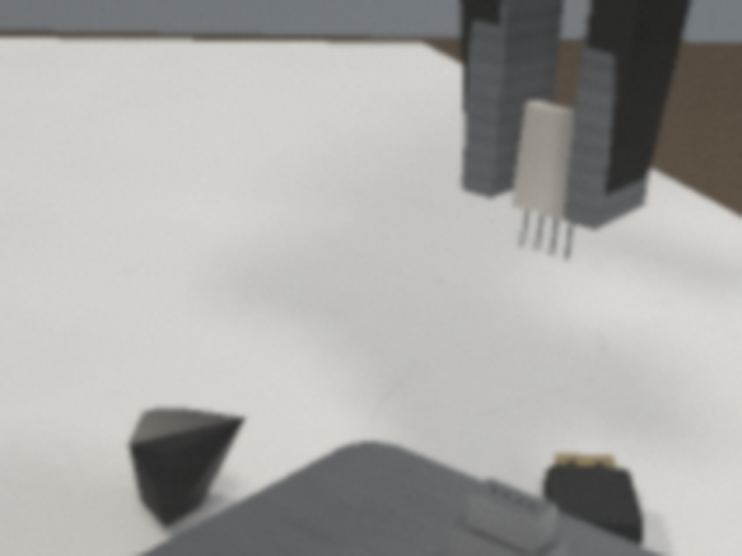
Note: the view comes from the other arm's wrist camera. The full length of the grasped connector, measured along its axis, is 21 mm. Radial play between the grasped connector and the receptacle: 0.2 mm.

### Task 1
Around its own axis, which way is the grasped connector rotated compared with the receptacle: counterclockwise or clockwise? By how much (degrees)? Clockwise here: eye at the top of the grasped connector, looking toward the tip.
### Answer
Hard to tell from this view: somewhere between 9° clockwise and 20° counterclockwise. A closer look or another angle would help.
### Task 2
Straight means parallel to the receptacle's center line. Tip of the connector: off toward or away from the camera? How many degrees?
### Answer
Toward, 6°
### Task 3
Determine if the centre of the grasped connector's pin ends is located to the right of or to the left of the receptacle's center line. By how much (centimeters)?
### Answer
0.1 cm right
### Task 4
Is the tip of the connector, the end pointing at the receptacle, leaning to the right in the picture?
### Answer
No
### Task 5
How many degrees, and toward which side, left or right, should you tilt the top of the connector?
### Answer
3 degrees, left
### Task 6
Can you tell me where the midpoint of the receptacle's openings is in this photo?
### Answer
(513, 497)
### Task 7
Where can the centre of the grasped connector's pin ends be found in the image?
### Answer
(543, 253)
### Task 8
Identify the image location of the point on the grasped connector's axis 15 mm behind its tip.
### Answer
(560, 150)
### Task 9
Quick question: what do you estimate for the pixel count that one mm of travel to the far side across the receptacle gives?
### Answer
3.0
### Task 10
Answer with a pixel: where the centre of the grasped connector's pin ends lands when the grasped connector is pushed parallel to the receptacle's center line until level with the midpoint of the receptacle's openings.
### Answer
(517, 496)
